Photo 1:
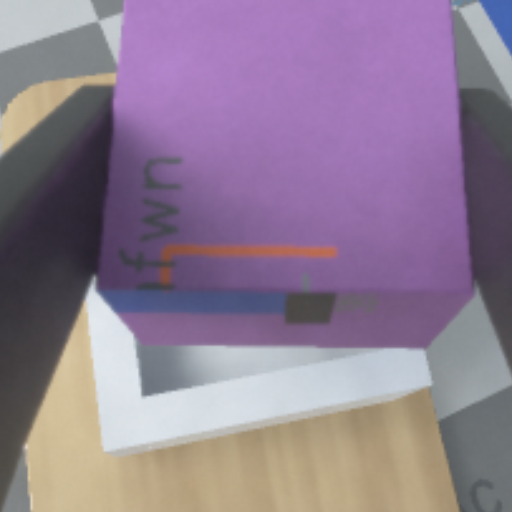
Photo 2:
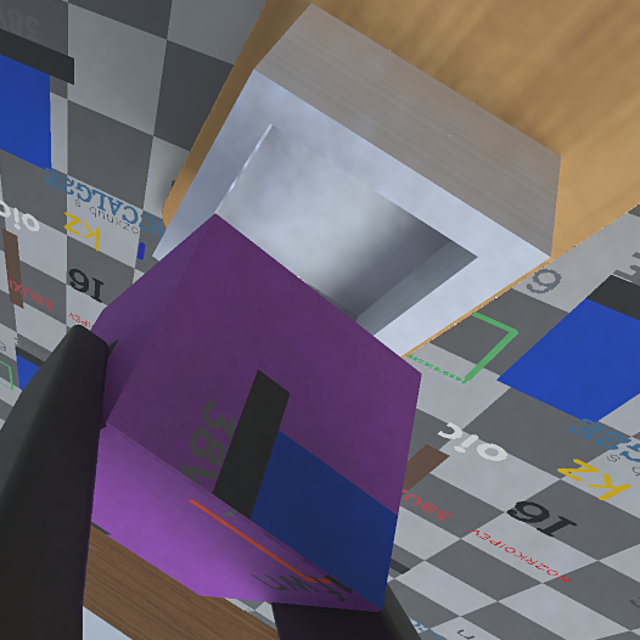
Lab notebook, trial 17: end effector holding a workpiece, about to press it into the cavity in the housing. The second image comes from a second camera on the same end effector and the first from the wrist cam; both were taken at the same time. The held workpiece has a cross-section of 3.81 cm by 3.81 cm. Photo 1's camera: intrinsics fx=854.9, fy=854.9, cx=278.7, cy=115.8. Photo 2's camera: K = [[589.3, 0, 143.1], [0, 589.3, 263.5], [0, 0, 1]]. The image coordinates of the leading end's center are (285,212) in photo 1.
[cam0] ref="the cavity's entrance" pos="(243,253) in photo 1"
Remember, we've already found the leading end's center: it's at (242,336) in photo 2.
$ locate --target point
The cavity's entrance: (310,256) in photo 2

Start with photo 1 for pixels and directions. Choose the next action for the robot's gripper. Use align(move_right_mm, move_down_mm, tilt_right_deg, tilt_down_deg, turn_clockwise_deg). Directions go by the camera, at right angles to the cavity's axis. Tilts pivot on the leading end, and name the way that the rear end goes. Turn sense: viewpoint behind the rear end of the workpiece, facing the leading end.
align(-4.4, -0.3, 6, 1, -12)
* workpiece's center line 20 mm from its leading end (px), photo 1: (286,161)
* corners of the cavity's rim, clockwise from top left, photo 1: (110,162), (330,130), (383,350), (141,397)
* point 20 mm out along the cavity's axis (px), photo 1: (252,221)
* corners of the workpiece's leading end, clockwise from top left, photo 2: (103,308), (216,211), (422,371), (260,421)
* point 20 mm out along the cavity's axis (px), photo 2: (273,328)
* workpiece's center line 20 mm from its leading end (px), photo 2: (199,442)
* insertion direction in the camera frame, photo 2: [0.48, -0.63, 0.61]
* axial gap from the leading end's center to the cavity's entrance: 26 mm
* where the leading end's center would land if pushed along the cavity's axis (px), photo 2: (294,240)
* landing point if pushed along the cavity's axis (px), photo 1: (268,256)
